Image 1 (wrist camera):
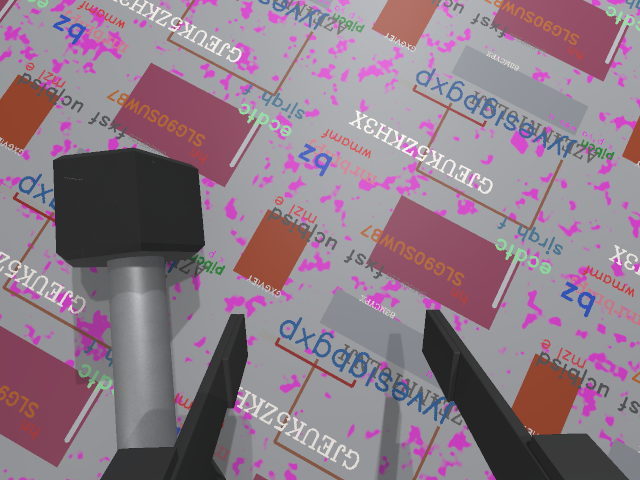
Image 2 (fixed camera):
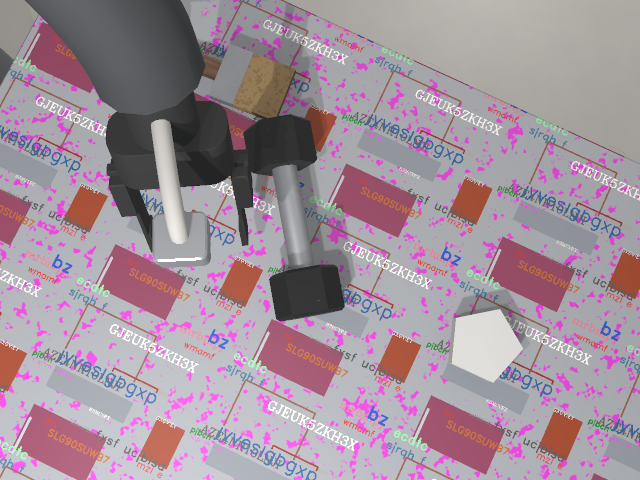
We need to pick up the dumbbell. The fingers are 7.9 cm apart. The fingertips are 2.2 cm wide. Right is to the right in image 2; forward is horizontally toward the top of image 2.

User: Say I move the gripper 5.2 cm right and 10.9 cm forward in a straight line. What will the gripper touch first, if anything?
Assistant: The dumbbell
